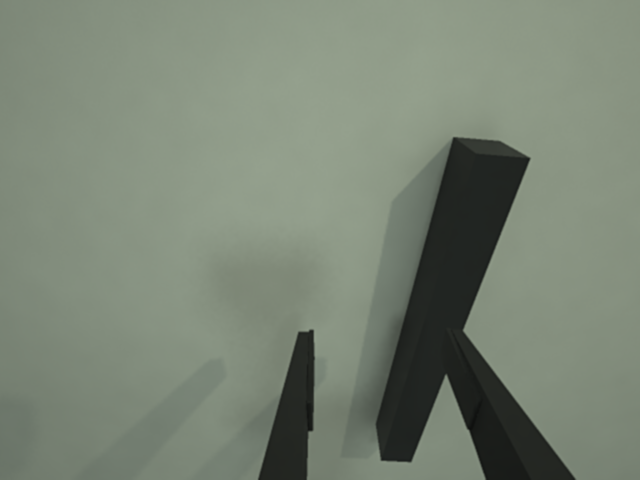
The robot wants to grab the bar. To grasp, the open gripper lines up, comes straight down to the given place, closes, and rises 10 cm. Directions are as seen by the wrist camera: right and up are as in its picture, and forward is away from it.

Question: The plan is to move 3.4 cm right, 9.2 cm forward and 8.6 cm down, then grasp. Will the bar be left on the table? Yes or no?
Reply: No

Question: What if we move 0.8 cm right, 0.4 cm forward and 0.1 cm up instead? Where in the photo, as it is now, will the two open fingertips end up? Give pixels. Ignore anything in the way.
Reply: (336, 337) and (461, 335)
